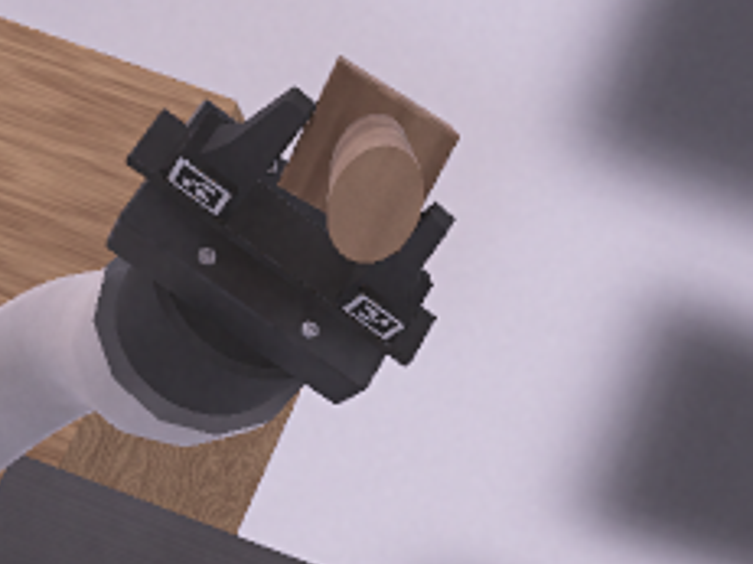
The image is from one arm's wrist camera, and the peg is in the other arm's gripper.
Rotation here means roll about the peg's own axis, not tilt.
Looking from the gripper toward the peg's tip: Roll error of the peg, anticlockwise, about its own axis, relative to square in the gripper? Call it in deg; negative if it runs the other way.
-9
